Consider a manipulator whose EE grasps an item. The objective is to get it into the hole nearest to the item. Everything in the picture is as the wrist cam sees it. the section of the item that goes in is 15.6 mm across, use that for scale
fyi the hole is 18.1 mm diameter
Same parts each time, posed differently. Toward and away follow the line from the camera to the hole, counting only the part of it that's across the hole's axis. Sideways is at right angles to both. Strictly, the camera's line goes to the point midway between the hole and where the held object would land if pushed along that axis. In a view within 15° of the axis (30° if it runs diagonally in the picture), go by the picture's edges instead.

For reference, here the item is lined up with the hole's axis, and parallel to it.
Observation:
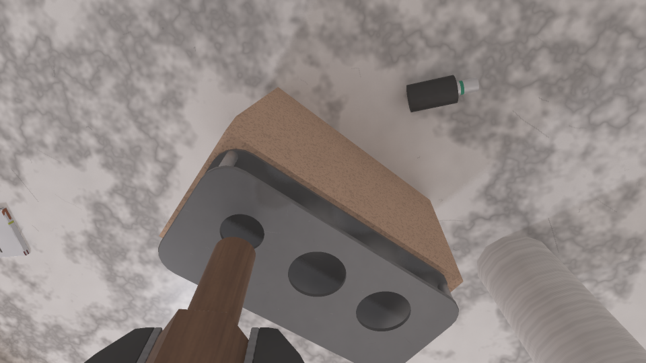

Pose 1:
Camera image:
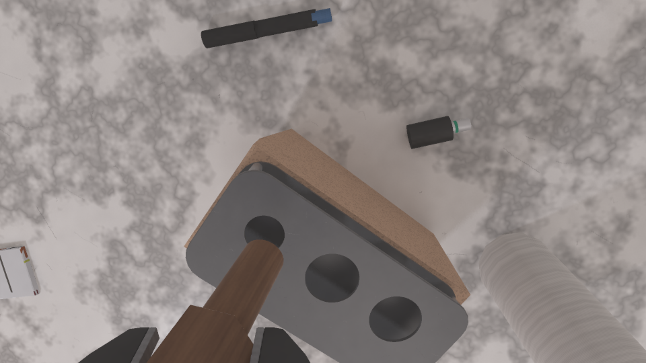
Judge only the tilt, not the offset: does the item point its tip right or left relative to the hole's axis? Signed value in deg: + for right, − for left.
8
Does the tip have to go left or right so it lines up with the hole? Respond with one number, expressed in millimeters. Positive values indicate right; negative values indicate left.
-3
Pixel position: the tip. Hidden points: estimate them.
(265, 254)
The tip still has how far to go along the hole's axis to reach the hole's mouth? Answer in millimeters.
25 mm

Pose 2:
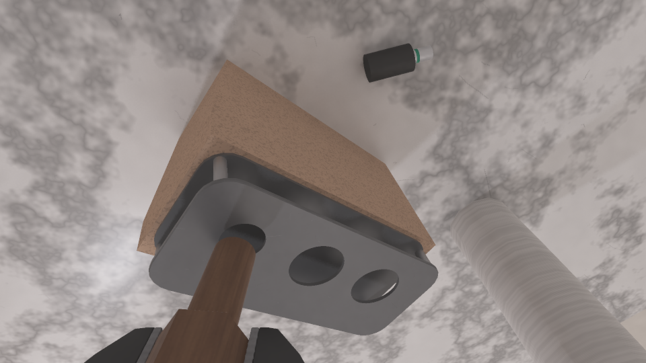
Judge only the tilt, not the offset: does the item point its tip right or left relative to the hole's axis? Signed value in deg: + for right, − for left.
15
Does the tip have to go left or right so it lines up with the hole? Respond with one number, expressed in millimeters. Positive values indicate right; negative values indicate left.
3
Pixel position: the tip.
(235, 251)
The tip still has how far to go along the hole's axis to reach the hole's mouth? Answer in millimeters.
5 mm

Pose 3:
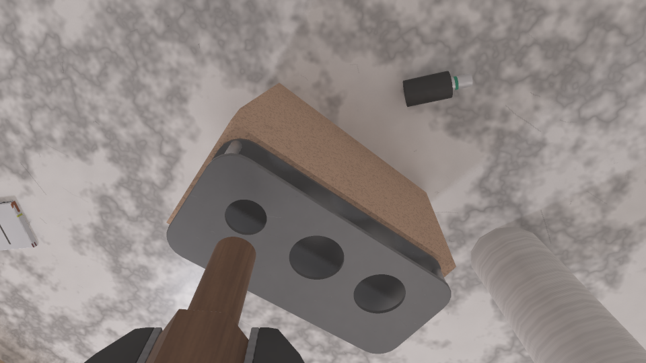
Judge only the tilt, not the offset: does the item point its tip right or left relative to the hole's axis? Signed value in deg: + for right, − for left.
0
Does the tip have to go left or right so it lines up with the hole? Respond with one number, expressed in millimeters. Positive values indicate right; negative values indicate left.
-1
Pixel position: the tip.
(236, 251)
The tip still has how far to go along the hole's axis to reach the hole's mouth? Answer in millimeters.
22 mm

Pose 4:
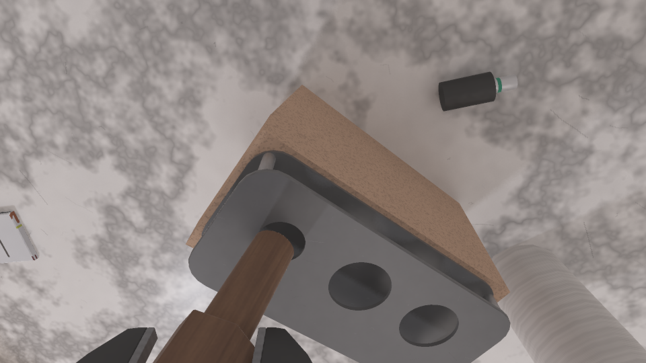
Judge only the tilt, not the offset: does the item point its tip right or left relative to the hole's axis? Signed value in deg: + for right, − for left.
15
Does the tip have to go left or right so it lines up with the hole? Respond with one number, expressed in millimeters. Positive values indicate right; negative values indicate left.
2
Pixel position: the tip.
(275, 243)
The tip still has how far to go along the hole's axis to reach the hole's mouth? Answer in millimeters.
2 mm

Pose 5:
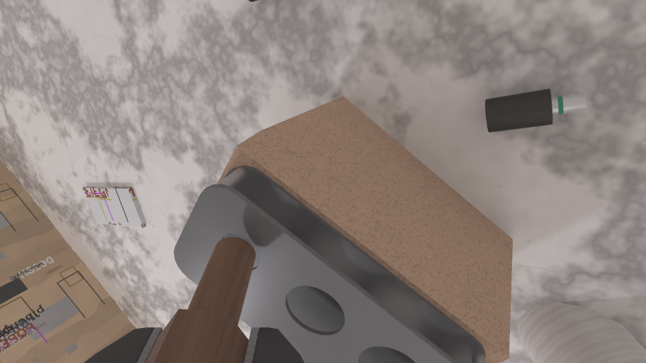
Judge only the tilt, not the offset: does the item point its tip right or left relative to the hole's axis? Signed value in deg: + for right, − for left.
-16
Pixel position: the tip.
(235, 251)
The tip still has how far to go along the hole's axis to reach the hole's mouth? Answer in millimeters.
5 mm

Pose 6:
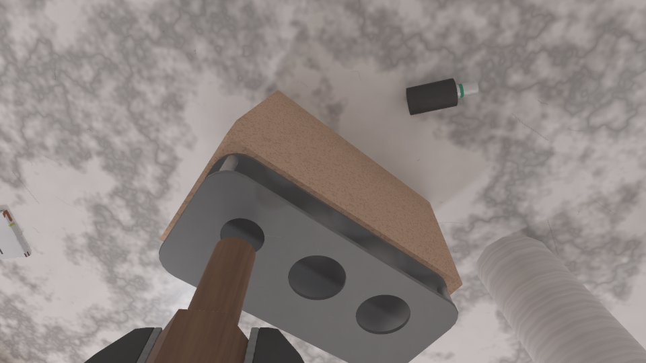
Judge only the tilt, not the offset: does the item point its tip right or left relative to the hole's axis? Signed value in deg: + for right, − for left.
0
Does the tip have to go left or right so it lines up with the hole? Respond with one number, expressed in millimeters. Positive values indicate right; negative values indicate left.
1
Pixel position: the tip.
(235, 251)
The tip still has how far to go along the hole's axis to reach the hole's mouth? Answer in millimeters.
12 mm

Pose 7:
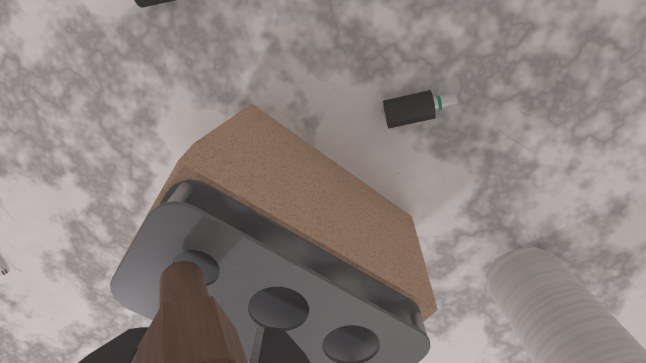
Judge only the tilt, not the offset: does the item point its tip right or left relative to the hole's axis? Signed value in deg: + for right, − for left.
-13
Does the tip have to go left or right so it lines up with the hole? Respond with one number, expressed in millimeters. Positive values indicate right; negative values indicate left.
3
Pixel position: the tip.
(181, 278)
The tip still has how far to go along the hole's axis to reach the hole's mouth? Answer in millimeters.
4 mm
